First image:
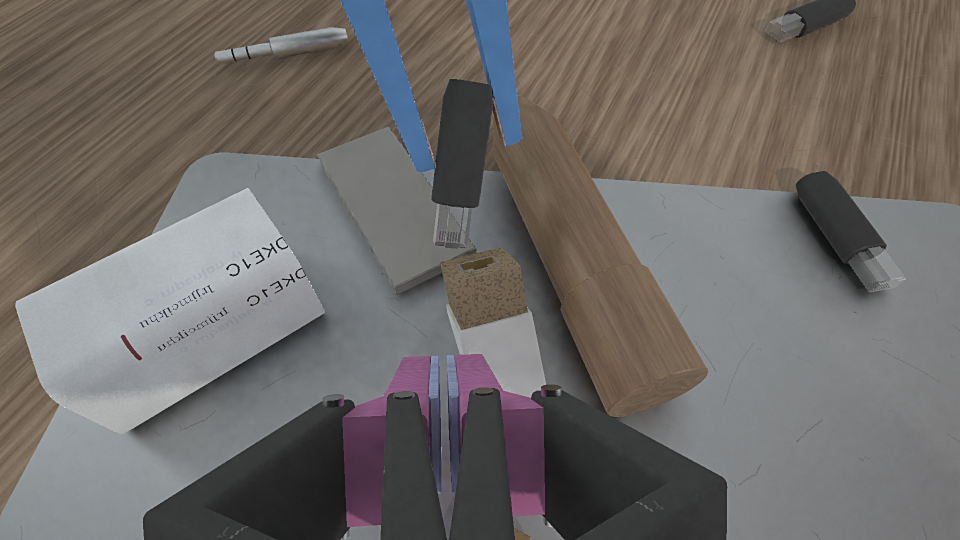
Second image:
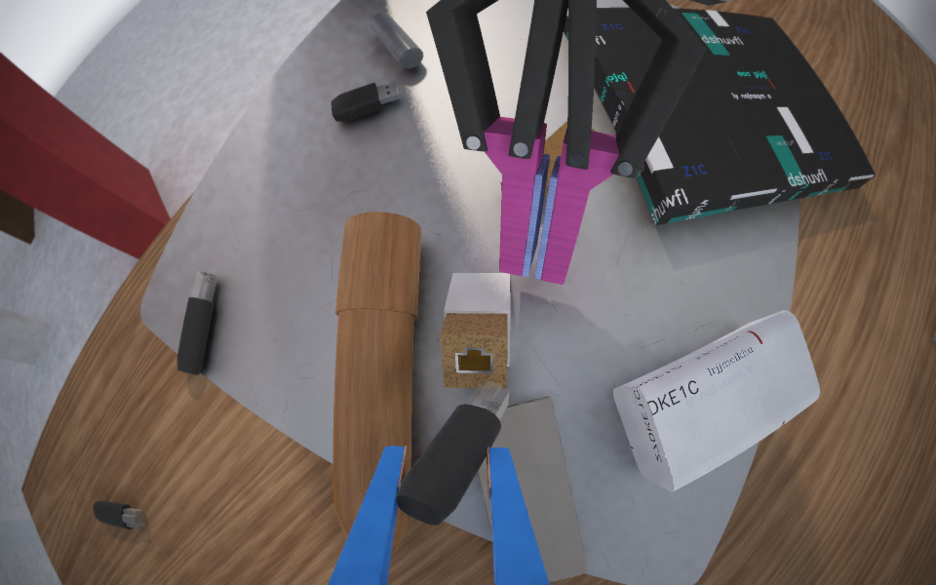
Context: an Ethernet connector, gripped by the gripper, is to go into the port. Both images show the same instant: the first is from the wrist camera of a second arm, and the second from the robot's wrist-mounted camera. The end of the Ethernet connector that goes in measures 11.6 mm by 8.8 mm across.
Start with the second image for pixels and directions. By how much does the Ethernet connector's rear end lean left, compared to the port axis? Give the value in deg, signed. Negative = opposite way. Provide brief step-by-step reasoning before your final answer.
Tip at (493, 393)
50 mm back along its center line: (428, 495)
If it were straight, that would be at (486, 505)
The difference has a component of 59.3 px left
At about 3.7 px/mm, that's 59.3 / 3.7 = 16.0 mm
Its rear end leans asin(16.0 / 50) = 19° that way, so its tip points right
Answer: 19
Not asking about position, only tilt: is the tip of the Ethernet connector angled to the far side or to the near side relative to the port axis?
near side
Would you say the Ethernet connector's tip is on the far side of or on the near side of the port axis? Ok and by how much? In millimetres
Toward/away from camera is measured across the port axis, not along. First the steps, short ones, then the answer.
The second image: tip at (493, 393), port at (474, 363)
The first image: tip at (449, 244), port at (478, 263)
Let g be the gap along the axis, d the offset away from the second image's camera, and s the offset to the right in the second image
s ≈ 8.2 mm
In the second image it looks 10.3 mm out along the axis: 0.56 g + 0.83 d - 0.04 s = 10.3
In the first image it looks 8.7 mm out along the axis: 0.94 g + 0.34 d - 0.02 s = 8.7
Solving: g = 6.3 mm, d = 8.5 mm
Answer: 8.5 mm to the far side
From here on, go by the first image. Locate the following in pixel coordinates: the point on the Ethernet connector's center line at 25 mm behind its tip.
(458, 175)
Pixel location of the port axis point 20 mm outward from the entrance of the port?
(467, 209)
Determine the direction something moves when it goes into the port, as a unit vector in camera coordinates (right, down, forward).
[0.18, 0.92, 0.35]
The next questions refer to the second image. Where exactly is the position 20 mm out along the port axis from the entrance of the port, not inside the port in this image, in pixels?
(469, 396)
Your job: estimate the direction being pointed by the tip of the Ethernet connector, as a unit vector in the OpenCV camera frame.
[0.41, -0.38, 0.83]
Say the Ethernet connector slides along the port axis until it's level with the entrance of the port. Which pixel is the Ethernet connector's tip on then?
(494, 383)
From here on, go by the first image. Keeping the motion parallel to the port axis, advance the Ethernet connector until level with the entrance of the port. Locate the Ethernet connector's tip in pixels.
(453, 261)
